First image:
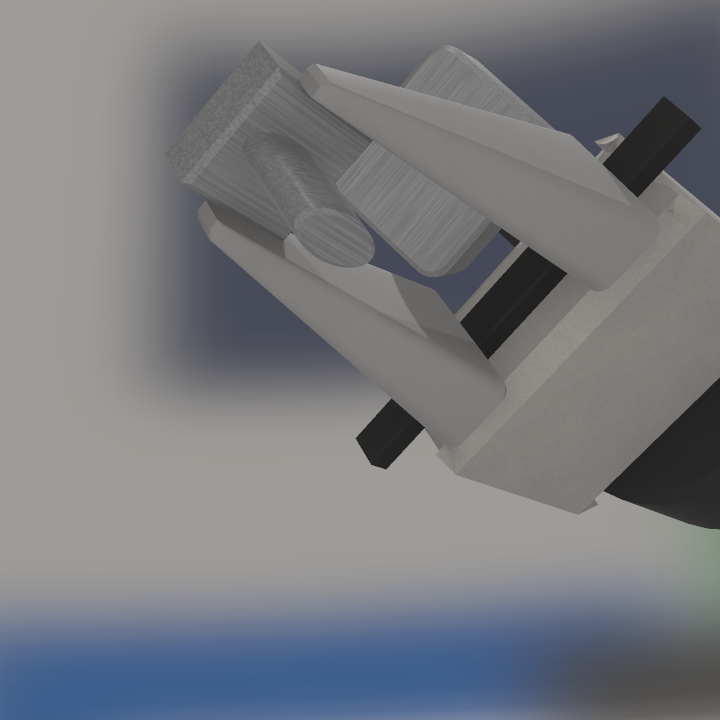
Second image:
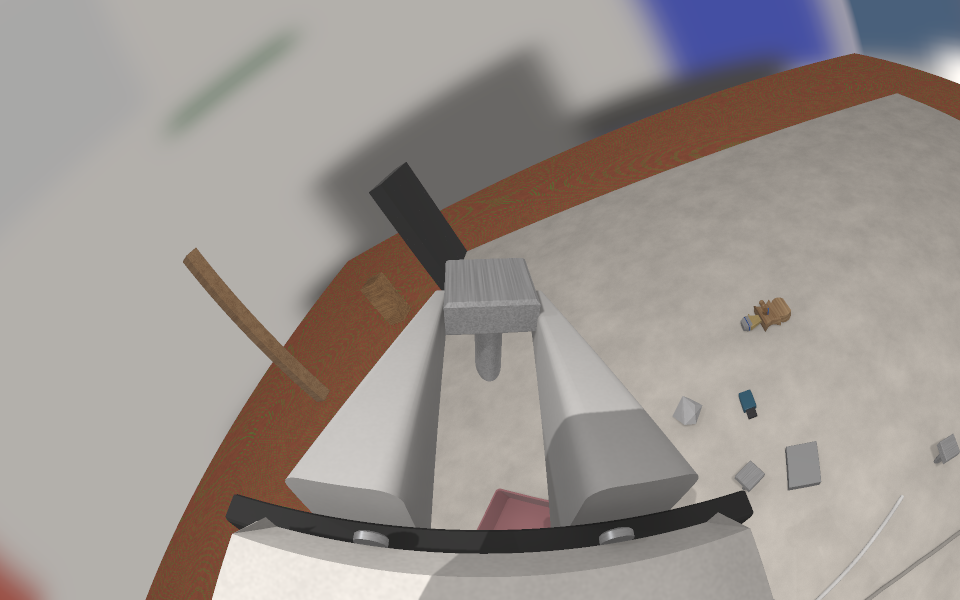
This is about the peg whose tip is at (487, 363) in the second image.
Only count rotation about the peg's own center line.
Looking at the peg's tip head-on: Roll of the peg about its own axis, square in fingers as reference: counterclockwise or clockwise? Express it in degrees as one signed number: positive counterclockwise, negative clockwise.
-4

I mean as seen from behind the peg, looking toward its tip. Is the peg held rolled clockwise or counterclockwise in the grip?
Counterclockwise

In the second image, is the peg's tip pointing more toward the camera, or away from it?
Away

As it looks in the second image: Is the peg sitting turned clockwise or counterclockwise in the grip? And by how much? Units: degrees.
Counterclockwise, 4°

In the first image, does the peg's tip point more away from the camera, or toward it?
Toward
